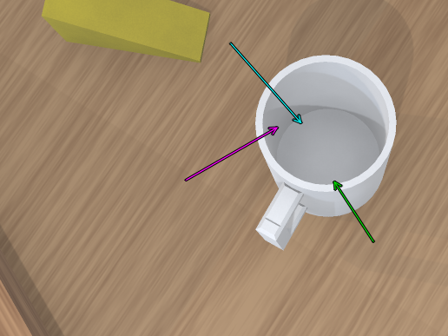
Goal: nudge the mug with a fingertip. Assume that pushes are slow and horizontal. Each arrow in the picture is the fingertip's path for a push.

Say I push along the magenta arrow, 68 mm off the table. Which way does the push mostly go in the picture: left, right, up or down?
right

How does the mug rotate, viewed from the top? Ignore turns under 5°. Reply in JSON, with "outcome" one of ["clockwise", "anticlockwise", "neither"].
{"outcome": "clockwise"}
